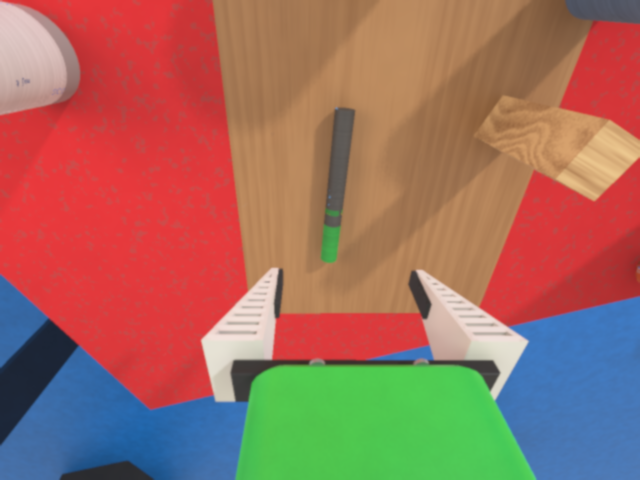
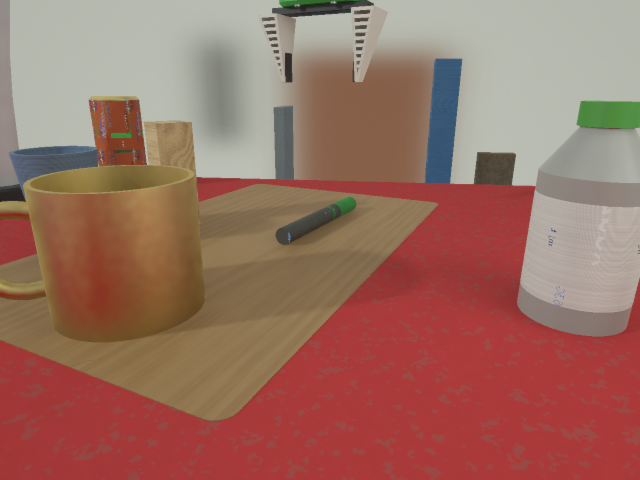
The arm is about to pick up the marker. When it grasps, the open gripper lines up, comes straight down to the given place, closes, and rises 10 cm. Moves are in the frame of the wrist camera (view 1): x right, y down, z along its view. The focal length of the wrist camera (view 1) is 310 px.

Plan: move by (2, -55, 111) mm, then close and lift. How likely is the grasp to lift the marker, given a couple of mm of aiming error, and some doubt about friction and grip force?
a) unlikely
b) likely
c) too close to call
a

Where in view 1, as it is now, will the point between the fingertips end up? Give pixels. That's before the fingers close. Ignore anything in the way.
(337, 198)

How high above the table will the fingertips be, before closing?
15 mm

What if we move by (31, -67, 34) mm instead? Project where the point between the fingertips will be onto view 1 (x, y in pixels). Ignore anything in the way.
(391, 163)

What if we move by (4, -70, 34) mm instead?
(348, 157)

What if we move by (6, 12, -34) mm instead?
(368, 316)

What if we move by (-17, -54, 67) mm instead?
(316, 192)

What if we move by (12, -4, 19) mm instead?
(364, 265)

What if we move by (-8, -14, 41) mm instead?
(329, 247)

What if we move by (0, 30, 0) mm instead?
(347, 334)

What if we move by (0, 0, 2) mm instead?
(346, 276)
